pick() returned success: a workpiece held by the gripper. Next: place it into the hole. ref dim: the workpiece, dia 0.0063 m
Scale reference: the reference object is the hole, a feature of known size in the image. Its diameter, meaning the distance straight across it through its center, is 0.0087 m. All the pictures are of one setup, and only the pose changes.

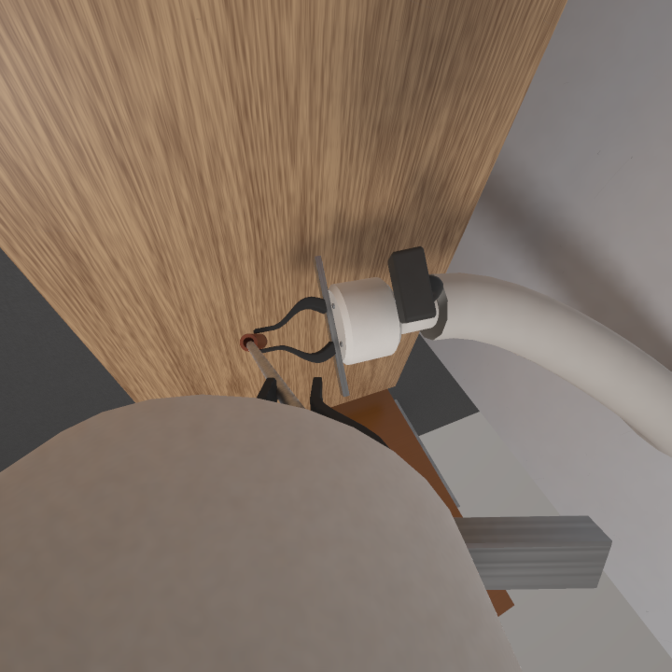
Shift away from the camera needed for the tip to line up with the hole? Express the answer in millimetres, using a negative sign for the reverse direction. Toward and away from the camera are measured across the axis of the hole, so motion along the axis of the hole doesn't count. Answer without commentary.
3.5
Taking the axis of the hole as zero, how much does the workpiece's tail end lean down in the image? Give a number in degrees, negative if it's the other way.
11
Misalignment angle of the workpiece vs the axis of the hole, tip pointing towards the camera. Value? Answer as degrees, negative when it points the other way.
-21
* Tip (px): (250, 345)
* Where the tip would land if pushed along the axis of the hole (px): (253, 344)
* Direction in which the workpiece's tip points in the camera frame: [-0.39, -0.15, 0.91]

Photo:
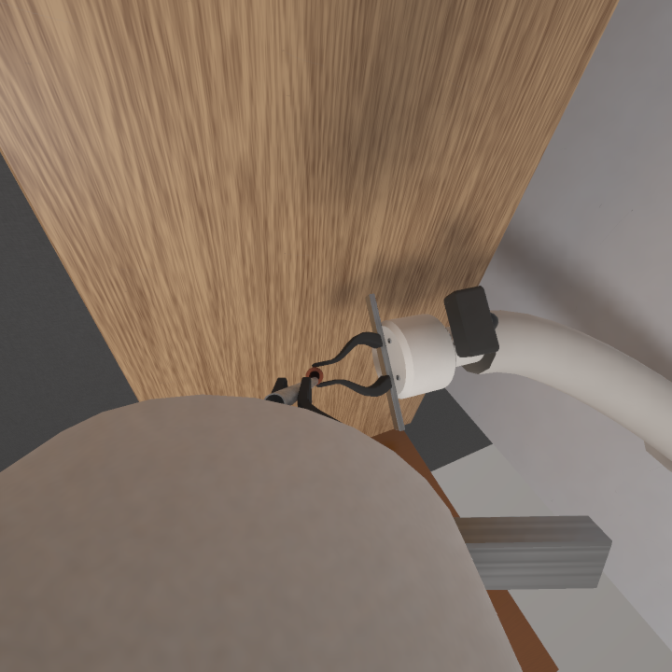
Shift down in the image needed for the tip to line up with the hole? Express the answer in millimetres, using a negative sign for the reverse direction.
-3.8
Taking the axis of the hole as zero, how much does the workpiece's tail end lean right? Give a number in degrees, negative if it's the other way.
-2
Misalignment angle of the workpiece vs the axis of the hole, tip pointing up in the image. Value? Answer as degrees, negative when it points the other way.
0
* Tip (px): (314, 381)
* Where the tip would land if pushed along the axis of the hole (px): (314, 380)
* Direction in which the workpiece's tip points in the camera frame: [0.00, 0.11, 0.99]
